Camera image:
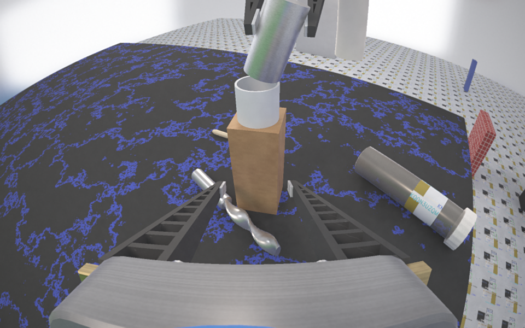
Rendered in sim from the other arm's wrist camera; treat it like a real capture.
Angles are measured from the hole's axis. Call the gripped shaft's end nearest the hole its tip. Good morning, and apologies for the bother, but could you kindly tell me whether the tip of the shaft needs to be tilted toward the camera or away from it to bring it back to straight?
Toward
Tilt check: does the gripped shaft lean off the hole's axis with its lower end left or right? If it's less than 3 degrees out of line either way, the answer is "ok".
left
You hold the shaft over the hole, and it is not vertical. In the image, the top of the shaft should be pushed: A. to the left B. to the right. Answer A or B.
A
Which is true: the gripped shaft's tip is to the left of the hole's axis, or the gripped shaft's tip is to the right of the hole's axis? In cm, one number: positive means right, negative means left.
0.3
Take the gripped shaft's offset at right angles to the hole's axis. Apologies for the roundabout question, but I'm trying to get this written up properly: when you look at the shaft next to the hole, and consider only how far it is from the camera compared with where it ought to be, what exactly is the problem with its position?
It's too close to the camera
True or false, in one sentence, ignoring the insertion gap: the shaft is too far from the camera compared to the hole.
False, it is not too far from the camera.
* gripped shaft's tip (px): (262, 73)
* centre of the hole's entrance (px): (257, 82)
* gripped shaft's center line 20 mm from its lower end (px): (273, 43)
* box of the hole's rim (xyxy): [236, 75, 277, 91]
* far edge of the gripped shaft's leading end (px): (262, 65)
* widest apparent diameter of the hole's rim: 41 px
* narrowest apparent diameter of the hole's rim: 15 px
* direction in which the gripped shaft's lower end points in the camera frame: [-0.31, 0.66, 0.68]
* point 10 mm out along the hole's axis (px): (256, 67)
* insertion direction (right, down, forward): [0.02, 0.75, 0.66]
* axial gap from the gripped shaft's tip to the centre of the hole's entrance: 0.8 cm
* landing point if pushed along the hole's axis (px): (262, 84)
